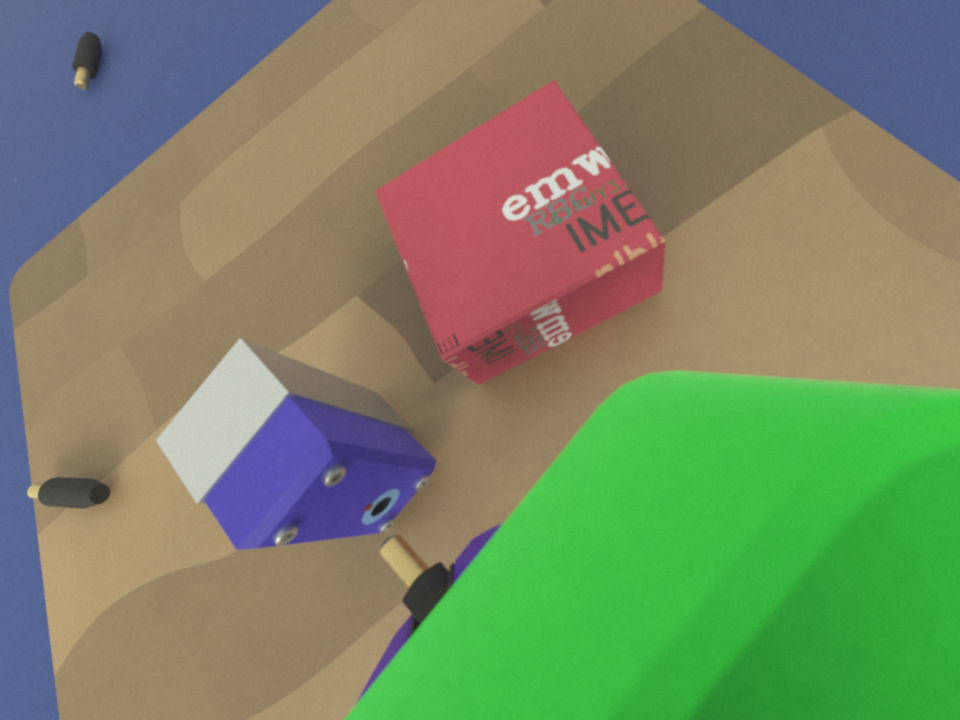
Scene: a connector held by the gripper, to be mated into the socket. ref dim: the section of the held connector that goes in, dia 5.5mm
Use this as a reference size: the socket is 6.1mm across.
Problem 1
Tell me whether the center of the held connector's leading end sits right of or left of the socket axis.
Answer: left

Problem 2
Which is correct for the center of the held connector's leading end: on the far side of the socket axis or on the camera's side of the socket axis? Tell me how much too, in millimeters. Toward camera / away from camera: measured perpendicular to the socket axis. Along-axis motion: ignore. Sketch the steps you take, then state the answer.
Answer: Leading end at (388, 541), socket at (381, 506)
Gap along the axis ≈ 11.0 mm
Pushed straight in, it lands at (356, 504)
Its miss has a component of 17.9 px towards the camera
Scale that way ≈ 1.66 px/mm
Offset = 17.9 / 1.66 = 10.8 mm
=> camera's side, 10.8 mm

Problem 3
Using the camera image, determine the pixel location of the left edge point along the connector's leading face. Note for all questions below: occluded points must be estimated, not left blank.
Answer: (380, 548)

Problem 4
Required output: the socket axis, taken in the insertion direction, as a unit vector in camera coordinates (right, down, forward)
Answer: [-0.70, -0.57, 0.42]

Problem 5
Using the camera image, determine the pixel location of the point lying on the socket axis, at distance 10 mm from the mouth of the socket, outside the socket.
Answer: (407, 536)

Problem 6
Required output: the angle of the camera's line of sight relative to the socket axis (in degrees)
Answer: 69°

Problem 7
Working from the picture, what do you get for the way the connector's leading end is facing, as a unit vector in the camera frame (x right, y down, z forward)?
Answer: [-0.70, -0.57, 0.42]

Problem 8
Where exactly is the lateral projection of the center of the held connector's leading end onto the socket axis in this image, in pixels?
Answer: (410, 540)

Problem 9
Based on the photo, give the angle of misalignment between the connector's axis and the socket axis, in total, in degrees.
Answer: 0°
